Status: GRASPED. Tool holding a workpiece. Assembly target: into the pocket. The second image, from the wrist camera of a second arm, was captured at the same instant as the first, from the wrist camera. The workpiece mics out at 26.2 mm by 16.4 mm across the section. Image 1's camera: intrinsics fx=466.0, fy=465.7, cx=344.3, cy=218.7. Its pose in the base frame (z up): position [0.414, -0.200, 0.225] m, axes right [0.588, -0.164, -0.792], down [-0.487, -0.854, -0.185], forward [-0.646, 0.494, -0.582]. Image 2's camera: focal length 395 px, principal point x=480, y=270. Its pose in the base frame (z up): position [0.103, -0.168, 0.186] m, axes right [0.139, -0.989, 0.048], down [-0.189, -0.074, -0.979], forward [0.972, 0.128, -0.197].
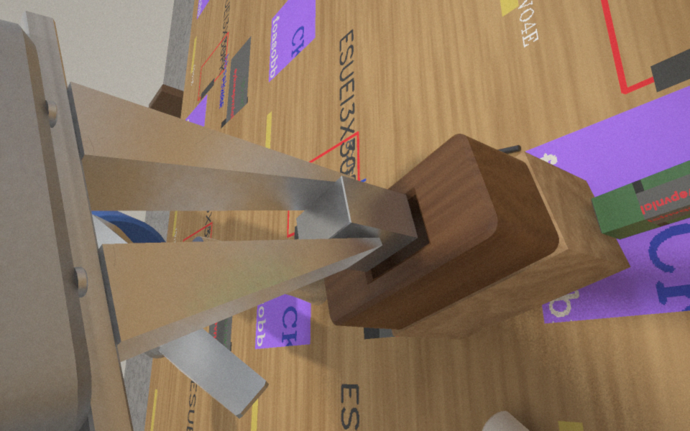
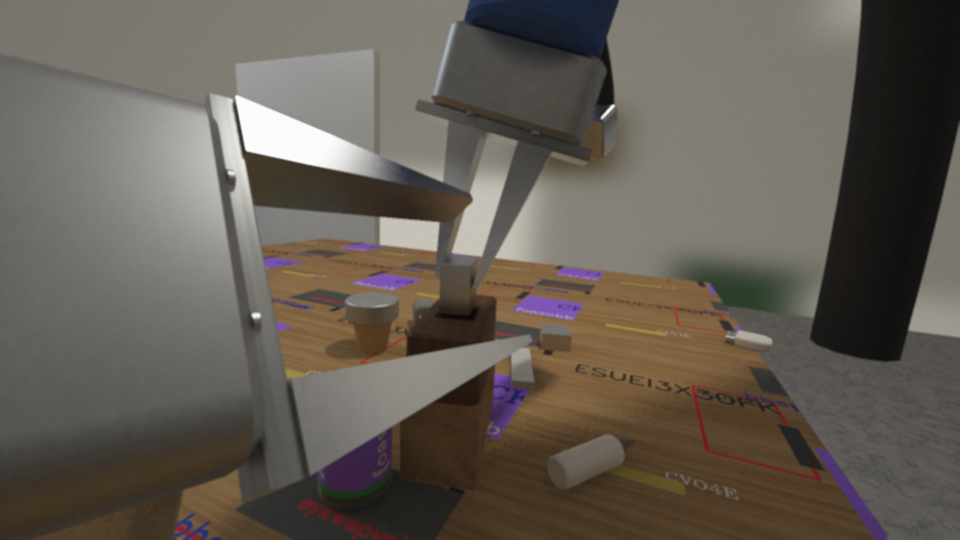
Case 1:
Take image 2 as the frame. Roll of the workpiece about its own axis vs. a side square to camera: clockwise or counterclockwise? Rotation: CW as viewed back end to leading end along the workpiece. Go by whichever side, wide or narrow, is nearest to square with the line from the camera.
clockwise
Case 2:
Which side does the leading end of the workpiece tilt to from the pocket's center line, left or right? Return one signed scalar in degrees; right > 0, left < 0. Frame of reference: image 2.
0
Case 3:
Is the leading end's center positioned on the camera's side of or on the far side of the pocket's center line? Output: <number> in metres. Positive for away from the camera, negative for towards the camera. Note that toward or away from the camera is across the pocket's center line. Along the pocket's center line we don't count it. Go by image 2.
+0.0003
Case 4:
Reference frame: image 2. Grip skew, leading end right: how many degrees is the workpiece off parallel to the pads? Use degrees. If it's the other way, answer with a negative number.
+14
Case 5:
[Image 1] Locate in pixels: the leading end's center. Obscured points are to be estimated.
x=386, y=234
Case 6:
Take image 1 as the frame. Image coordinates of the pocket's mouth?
x=390, y=237
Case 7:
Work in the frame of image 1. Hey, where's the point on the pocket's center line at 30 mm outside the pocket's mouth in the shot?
x=318, y=221
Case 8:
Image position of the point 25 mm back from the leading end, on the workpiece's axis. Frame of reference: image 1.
x=327, y=221
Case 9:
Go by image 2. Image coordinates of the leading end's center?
x=458, y=307
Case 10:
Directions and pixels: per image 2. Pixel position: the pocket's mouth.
x=459, y=310
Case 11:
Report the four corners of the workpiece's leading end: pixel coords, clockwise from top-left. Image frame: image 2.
x=449, y=300, x=476, y=302, x=468, y=315, x=439, y=313
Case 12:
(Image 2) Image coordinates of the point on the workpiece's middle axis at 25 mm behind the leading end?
x=460, y=264
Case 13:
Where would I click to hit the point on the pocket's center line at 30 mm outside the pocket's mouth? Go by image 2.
x=461, y=258
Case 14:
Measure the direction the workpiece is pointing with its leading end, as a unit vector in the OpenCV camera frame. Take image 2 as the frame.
[-0.05, 0.98, 0.20]
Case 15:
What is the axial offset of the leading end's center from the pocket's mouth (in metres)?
0.0017 m
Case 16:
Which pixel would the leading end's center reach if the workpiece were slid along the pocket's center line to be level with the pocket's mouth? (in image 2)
x=458, y=310
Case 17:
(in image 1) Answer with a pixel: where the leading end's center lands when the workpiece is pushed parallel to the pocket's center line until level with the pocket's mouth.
x=390, y=235
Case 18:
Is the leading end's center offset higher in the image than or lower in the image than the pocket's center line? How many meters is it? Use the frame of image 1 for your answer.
higher, 0.0006 m
